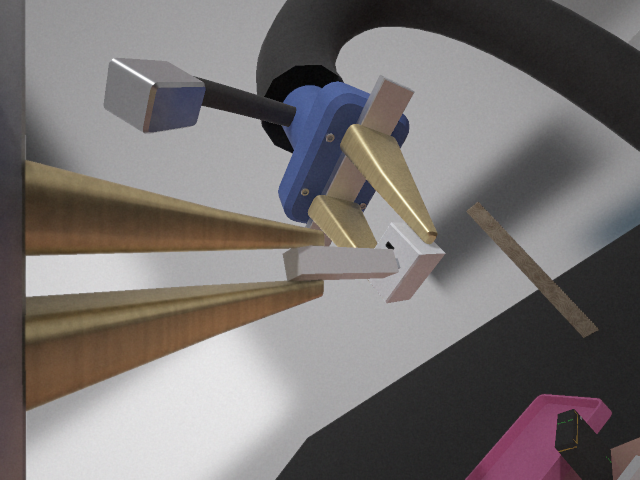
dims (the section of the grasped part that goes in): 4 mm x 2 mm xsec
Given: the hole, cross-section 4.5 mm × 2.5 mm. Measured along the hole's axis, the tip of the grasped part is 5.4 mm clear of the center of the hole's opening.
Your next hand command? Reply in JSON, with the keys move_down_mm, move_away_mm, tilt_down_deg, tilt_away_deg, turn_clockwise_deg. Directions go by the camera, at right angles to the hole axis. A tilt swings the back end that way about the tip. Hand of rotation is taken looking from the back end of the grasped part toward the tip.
{"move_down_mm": -6.8, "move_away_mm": 7.8, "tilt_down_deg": 3, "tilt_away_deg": 1, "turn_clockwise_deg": -29}
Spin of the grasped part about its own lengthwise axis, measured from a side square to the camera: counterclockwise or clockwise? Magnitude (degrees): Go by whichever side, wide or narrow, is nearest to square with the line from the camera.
Can't tell exactly from this view: somewhere between 3.0° counterclockwise and 33.0° counterclockwise. I'd look again from closer, or from another side.
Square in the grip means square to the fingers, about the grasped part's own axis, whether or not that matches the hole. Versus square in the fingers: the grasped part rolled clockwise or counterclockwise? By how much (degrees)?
Unclear from this view: somewhere between 5.0° counterclockwise and 36.0° counterclockwise. I'd look again from closer, or from another side.
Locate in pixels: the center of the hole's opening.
[389, 246]
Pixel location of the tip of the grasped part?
[397, 263]
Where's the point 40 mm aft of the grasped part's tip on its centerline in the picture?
[313, 263]
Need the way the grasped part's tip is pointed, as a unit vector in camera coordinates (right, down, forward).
[0.77, 0.04, 0.64]
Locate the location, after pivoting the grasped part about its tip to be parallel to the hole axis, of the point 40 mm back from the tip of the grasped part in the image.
[313, 269]
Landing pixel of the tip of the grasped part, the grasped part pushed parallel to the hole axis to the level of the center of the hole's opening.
[406, 263]
